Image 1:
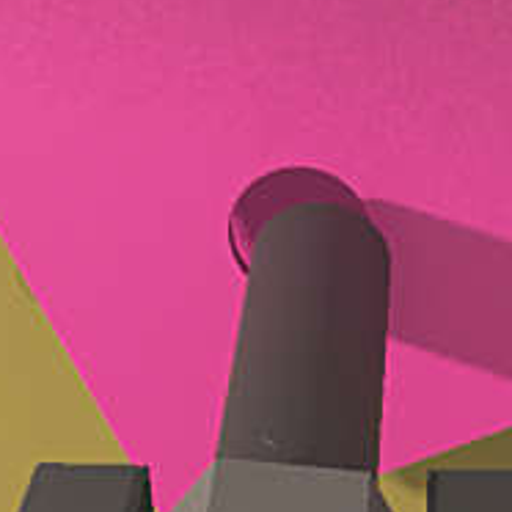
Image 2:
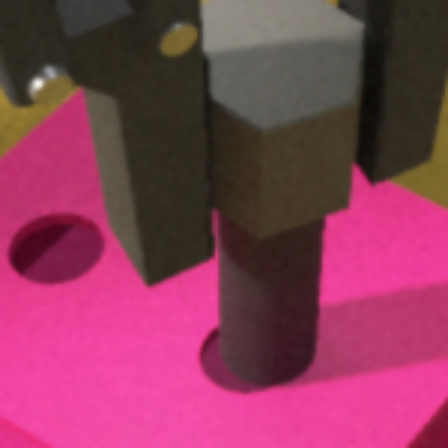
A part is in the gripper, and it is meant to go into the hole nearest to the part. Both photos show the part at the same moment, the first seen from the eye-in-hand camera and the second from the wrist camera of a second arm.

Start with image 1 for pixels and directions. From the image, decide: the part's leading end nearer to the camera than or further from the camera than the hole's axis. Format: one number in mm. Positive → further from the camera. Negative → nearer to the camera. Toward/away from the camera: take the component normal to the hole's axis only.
1.4
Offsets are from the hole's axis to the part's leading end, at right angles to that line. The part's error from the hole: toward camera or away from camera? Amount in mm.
Away from camera, 1.4 mm.
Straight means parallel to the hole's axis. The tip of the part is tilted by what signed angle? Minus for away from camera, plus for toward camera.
+10°
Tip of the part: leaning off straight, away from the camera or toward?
Toward
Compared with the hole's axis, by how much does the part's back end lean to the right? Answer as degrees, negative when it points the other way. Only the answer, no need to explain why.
3
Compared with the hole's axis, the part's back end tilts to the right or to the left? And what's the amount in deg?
right, 3 degrees
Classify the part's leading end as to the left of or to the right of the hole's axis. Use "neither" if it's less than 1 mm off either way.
right
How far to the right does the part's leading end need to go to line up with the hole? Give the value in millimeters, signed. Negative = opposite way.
-2.9
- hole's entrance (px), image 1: (300, 235)
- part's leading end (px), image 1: (321, 262)
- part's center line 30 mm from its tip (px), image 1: (301, 428)
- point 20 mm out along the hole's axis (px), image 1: (283, 306)
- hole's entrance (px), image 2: (249, 353)
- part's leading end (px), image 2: (268, 343)
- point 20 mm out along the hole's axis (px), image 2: (237, 271)
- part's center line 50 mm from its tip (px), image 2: (272, 158)
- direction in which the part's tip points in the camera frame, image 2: [-0.10, 0.53, 0.84]
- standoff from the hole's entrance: 2.9 mm
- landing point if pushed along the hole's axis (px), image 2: (269, 355)
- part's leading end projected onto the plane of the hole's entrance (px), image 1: (323, 252)
